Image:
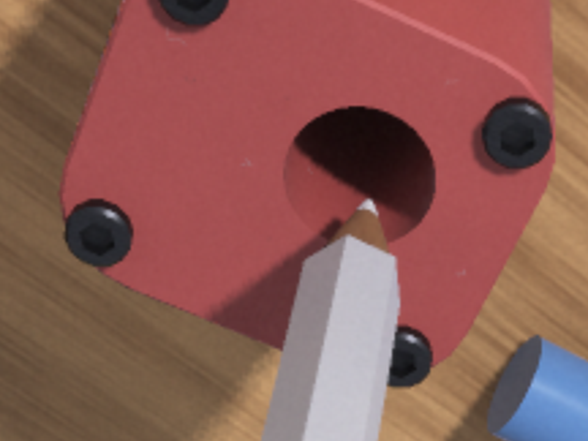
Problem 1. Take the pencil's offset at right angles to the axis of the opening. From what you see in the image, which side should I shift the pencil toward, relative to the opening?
The left
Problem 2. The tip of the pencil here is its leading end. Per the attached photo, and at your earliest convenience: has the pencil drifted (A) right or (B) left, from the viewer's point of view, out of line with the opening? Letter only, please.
A
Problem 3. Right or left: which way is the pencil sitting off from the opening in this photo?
right
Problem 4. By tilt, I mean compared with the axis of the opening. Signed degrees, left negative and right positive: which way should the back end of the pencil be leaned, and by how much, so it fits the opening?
+3°
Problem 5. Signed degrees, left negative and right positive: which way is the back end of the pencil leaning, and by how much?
-3°
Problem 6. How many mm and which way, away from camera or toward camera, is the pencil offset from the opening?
2.5 mm away from the camera.
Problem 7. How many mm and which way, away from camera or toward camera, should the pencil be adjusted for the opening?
2.5 mm toward the camera.
